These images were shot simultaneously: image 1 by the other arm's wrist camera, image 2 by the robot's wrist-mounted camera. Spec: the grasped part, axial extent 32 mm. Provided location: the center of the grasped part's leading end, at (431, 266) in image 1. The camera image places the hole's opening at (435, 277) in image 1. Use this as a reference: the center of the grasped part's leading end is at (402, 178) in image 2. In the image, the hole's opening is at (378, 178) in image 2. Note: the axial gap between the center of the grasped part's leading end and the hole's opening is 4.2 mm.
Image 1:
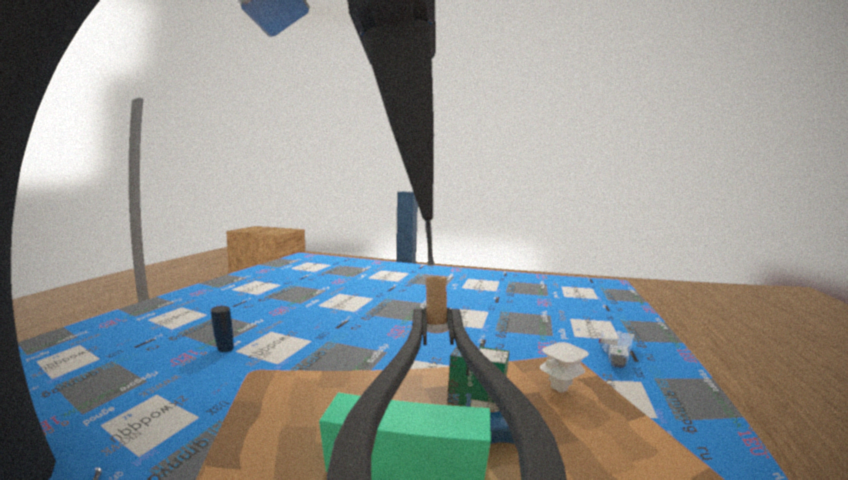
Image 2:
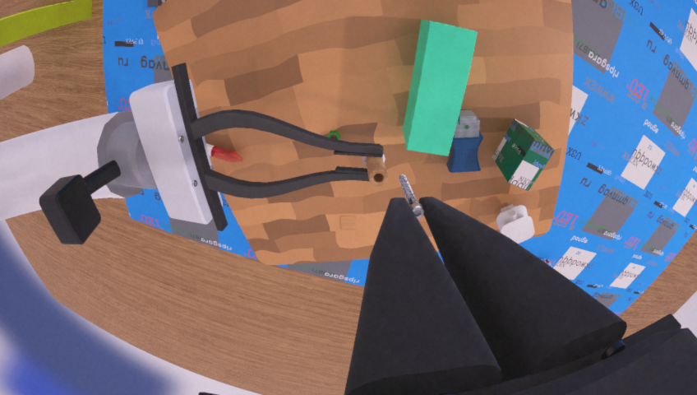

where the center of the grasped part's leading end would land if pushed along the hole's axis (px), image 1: (431, 274)
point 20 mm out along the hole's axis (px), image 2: (383, 199)
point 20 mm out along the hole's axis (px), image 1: (434, 234)
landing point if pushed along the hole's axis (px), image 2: (400, 174)
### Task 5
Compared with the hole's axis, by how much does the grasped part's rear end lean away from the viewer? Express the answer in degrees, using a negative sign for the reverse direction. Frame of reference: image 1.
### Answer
0
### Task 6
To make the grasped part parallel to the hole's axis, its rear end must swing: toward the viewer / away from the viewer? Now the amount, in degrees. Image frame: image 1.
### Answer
0°
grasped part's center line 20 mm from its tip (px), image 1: (428, 225)
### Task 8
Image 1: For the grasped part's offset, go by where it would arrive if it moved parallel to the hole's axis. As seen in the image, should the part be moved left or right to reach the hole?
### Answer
Right
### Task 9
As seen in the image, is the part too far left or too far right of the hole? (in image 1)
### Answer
Too far left
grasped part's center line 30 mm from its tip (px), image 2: (416, 210)
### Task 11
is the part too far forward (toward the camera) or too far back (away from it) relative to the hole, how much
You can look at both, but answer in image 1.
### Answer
too far back, 11.4 mm
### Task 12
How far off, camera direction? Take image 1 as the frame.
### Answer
11.4 mm too far from the camera.
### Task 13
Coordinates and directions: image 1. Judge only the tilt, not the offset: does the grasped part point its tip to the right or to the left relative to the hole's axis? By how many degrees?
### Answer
right, 2°
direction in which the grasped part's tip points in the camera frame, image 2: [-0.03, -0.49, 0.87]
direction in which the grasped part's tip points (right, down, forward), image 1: [0.07, 1.00, 0.02]
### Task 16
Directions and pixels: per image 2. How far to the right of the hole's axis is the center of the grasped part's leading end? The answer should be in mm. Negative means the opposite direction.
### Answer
11.5
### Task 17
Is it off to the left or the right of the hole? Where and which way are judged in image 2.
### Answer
right
